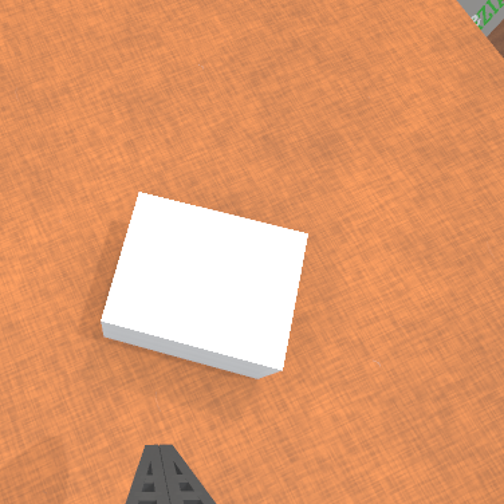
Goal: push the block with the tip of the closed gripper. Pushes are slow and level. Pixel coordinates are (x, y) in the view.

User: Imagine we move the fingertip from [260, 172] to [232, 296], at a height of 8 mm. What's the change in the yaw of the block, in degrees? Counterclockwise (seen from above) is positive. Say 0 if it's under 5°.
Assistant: -52
